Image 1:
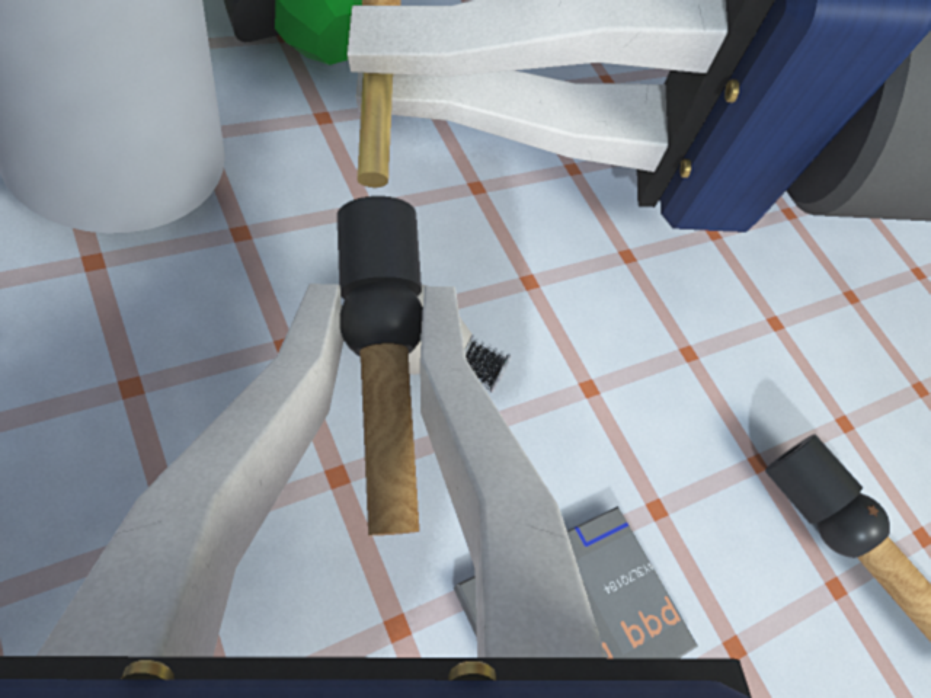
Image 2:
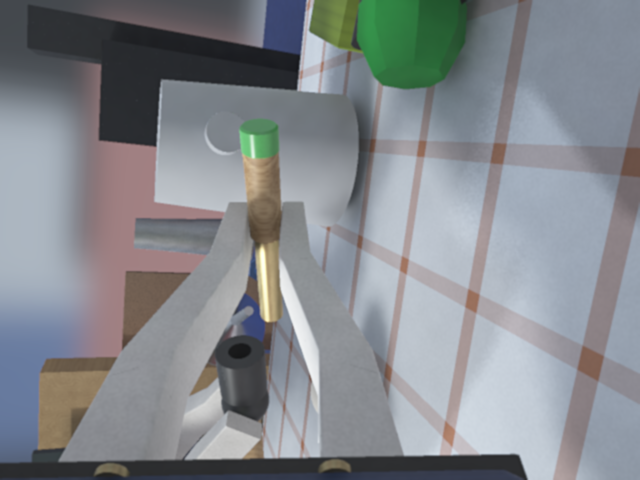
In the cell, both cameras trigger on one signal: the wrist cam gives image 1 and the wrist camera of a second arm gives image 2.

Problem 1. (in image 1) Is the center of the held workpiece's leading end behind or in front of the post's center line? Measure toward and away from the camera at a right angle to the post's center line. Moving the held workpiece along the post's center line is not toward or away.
in front
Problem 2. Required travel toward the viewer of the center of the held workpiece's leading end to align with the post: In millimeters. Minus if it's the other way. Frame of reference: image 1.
-12.3
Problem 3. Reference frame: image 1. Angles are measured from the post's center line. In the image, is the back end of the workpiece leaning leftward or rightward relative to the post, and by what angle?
Rightward, 5°
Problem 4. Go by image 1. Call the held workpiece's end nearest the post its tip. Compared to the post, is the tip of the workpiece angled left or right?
Left.
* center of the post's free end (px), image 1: (372, 180)
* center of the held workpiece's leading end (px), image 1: (376, 214)
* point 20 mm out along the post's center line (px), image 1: (369, 255)
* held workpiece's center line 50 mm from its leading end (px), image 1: (388, 436)
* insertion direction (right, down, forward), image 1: [0.01, -0.96, 0.28]
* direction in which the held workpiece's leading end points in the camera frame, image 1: [-0.08, -0.96, 0.27]
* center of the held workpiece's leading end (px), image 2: (239, 350)
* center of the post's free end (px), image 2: (272, 313)
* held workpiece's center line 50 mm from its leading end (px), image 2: (250, 443)
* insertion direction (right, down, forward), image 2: [0.01, -0.81, -0.58]
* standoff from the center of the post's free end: 15.4 mm
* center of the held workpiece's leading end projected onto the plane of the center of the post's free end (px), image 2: (235, 319)
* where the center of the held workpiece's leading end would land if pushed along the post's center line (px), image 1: (379, 153)
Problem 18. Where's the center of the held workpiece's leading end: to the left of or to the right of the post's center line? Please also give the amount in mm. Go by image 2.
left, 12.4 mm
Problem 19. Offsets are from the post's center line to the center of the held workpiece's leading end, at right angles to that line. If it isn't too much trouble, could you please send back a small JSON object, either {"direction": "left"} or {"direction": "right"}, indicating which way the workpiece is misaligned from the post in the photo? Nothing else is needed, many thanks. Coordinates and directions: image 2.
{"direction": "left"}
